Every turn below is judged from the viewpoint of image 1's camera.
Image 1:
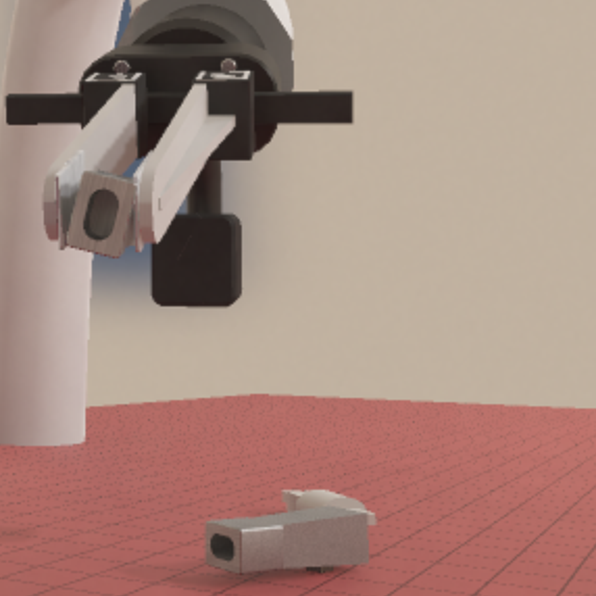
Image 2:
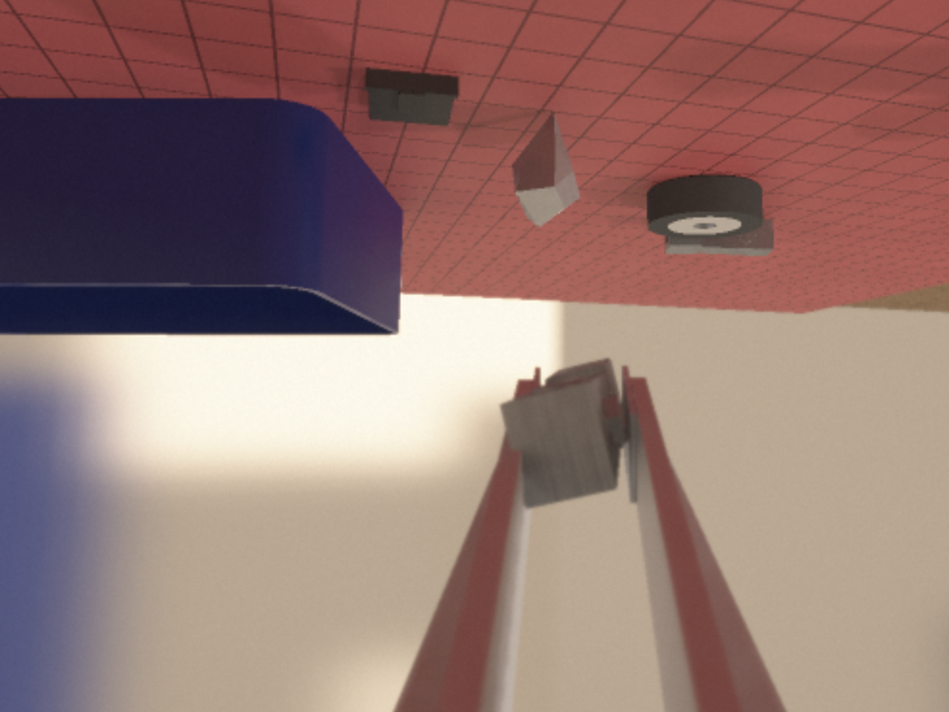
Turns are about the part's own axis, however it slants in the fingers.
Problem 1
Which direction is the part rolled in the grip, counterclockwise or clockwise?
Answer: clockwise

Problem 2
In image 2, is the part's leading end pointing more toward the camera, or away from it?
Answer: away
